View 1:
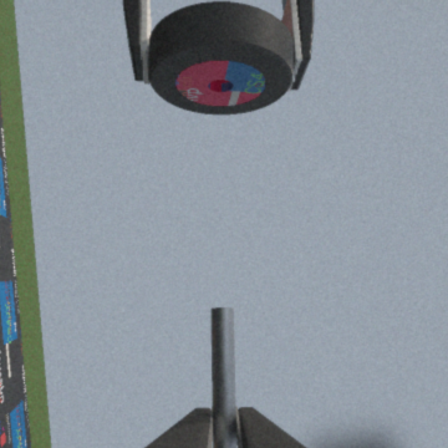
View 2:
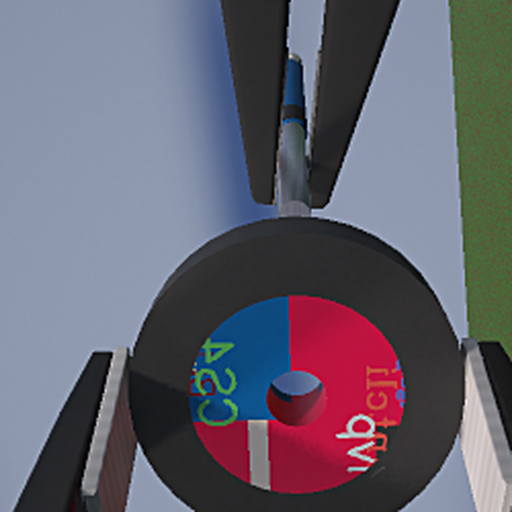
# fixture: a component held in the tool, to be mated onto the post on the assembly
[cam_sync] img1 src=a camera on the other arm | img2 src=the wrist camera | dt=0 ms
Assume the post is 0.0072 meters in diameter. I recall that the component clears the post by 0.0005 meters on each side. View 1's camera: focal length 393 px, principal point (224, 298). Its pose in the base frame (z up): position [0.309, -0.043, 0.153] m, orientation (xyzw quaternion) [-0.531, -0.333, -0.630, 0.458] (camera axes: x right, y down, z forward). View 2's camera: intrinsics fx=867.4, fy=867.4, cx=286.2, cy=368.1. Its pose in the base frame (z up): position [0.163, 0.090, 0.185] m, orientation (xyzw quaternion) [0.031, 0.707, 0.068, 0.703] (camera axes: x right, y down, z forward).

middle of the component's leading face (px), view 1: (220, 86)
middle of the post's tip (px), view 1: (222, 308)
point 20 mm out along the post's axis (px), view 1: (220, 246)
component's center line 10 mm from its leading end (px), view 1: (220, 54)
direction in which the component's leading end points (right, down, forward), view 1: [0.00, 1.00, 0.04]
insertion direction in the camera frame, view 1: [0.02, 0.99, -0.12]
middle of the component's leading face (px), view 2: (296, 369)
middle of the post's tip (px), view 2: (294, 216)
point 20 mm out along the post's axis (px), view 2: (296, 253)
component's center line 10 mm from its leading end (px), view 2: (296, 396)
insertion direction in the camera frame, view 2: [0.00, -0.52, 0.86]
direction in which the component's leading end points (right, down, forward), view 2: [0.00, -0.37, 0.93]
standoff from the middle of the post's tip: 72.1 mm
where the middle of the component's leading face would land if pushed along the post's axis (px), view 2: (291, 198)
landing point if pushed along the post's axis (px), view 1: (225, 307)
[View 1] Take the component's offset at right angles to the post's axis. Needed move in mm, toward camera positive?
-4.1 mm
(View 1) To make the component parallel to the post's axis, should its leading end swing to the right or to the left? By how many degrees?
1.2 degrees right
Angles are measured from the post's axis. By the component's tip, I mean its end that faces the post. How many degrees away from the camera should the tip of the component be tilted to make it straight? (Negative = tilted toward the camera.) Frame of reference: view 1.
-9.3°
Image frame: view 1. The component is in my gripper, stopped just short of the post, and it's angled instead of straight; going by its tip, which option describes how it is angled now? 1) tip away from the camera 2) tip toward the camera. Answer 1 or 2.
1
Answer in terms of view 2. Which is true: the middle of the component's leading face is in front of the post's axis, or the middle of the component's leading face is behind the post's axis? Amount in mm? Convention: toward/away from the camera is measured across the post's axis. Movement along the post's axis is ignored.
4.2 mm in front
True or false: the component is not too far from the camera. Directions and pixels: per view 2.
True
